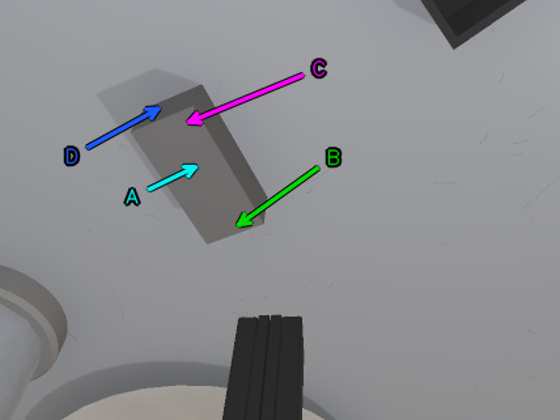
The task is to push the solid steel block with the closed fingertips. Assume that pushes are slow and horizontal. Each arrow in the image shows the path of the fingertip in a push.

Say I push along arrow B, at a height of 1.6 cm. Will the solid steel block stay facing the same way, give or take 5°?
No.

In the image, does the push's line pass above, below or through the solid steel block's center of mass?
Below it

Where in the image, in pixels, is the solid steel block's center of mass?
[204, 167]

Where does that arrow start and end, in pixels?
From [317, 168] to [238, 224]
